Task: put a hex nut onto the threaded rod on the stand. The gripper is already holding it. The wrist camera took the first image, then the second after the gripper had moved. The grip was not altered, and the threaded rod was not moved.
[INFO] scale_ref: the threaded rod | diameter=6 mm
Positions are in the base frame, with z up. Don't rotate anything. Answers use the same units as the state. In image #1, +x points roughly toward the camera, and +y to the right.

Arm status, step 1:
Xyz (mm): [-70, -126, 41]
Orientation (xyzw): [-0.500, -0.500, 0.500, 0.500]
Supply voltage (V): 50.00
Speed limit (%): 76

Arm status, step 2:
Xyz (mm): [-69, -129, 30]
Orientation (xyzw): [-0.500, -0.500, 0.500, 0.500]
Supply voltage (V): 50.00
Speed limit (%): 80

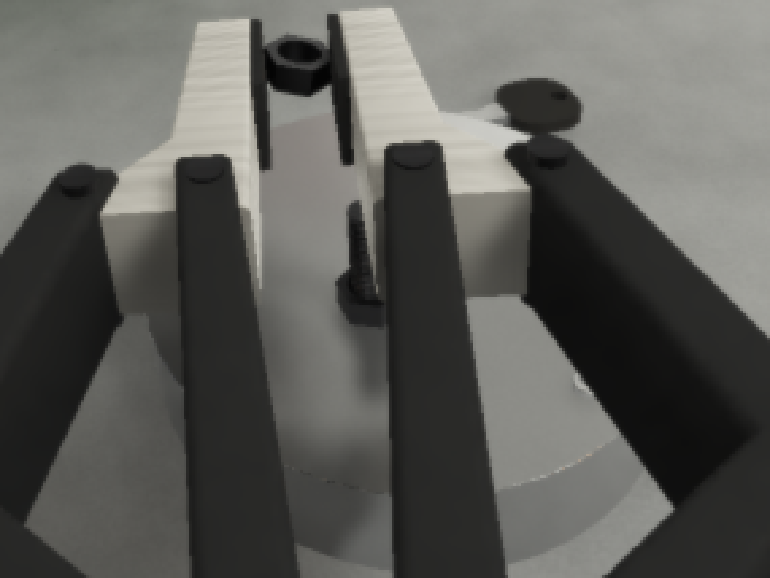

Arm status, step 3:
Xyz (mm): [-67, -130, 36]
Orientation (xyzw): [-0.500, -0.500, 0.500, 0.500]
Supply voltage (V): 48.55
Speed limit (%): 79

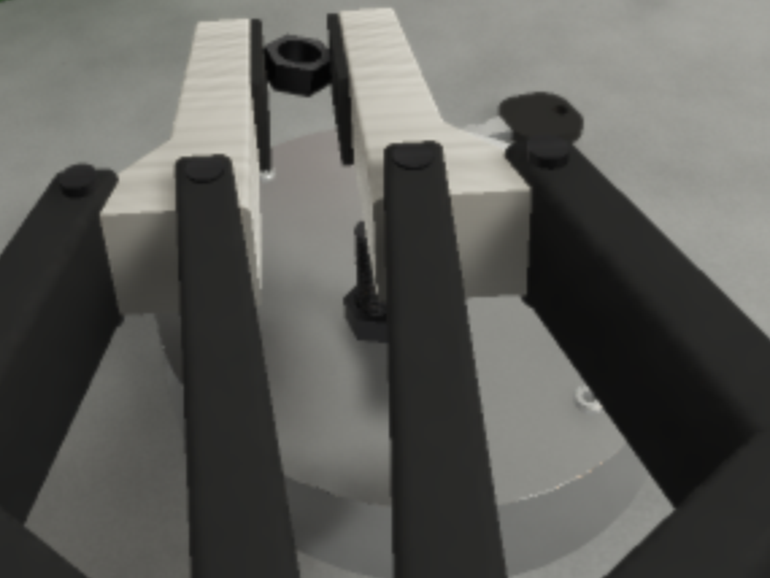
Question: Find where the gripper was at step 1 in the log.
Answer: [-70, -126, 41]
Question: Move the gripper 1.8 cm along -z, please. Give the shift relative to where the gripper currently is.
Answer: [0, 0, -18]
